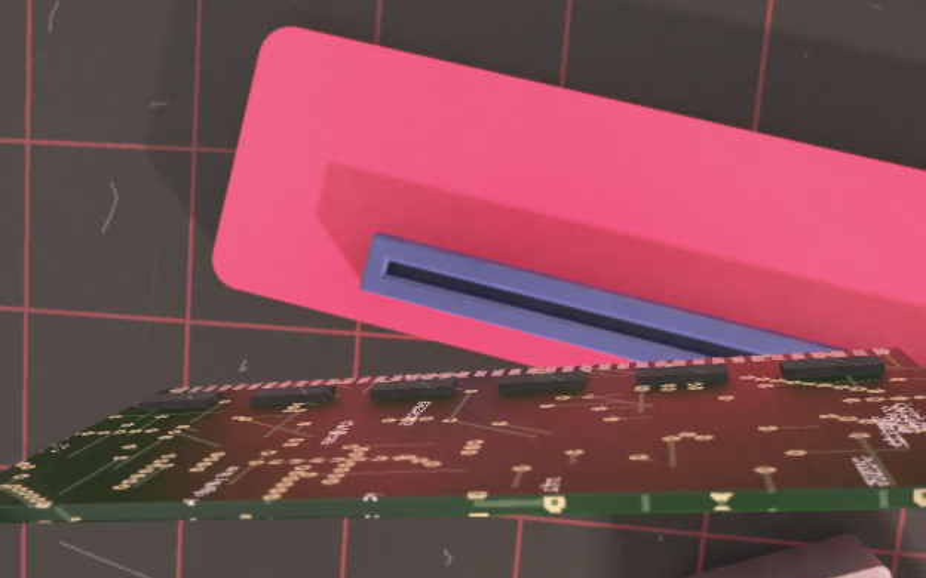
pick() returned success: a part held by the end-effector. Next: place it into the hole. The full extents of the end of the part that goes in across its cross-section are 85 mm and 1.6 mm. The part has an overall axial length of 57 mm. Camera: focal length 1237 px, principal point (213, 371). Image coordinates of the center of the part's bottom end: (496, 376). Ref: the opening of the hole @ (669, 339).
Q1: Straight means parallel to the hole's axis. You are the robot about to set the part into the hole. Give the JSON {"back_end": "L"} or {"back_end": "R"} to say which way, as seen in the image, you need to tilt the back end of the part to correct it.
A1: {"back_end": "R"}
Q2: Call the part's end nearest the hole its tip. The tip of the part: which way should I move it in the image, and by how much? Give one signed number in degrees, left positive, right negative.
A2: 8.2°
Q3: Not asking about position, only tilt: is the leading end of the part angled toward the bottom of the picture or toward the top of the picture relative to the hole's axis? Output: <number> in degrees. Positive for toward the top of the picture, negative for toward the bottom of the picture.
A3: -0.4
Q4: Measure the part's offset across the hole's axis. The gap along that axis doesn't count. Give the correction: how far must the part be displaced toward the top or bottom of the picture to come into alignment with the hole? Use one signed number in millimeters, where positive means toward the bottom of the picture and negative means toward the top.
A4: +1 mm
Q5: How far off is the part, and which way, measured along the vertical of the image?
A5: 1 mm toward the top
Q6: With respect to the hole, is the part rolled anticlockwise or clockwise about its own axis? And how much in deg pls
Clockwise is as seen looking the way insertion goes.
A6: anticlockwise, 20.1 degrees
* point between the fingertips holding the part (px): (435, 434)
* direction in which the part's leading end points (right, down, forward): [0.33, -0.17, 0.93]
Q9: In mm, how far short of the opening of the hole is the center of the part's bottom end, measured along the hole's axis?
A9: Hard to tell when looking along the axis: roughly 33 to 53 mm. A look from the side would settle it.
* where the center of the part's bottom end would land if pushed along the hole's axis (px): (488, 324)
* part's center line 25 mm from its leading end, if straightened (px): (503, 424)
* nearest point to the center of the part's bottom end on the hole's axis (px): (727, 397)
